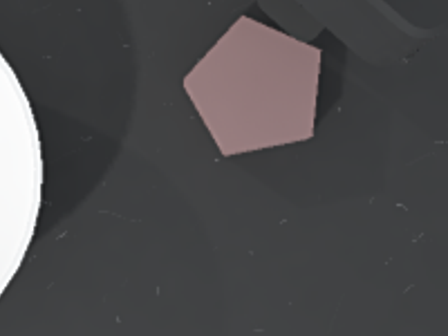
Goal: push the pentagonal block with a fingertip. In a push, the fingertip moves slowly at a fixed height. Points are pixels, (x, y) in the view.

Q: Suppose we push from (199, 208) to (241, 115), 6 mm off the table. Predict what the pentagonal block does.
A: It slides along with almost no turn.
